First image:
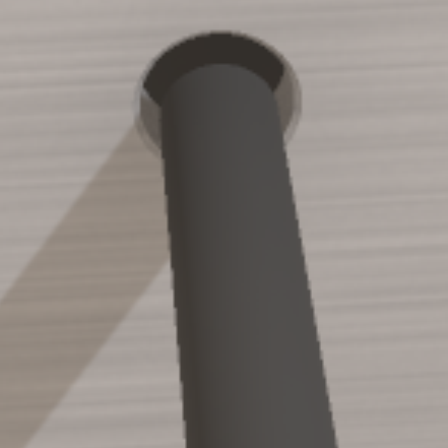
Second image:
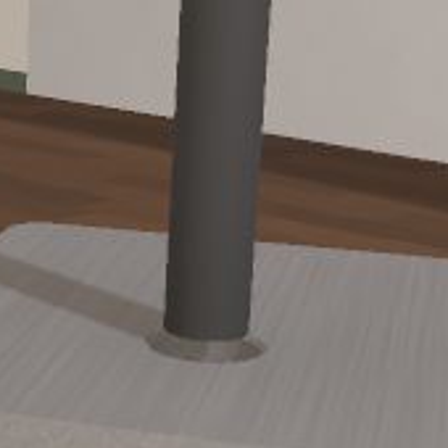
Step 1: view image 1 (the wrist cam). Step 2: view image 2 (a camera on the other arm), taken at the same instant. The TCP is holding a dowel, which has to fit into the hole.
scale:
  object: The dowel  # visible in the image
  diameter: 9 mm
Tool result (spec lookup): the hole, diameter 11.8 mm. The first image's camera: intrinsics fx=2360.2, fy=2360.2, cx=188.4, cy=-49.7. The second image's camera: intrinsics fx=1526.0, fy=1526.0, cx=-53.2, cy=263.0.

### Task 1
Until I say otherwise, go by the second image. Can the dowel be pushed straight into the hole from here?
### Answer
Yes. It's lined up and straight, so push it straight in.
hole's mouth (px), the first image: (217, 105)
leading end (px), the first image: (219, 116)
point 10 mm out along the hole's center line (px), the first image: (226, 173)
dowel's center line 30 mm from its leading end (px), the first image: (248, 349)
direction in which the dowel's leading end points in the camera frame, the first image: [-0.05, -0.43, 0.90]
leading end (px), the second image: (206, 328)
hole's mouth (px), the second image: (205, 343)
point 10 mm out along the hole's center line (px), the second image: (210, 253)
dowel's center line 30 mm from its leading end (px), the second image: (222, 47)
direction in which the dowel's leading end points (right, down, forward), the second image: [-0.01, 0.97, 0.26]
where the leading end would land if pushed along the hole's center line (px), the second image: (205, 343)
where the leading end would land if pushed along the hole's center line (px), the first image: (217, 105)
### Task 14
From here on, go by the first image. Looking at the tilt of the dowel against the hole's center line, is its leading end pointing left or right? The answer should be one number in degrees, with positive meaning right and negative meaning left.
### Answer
0
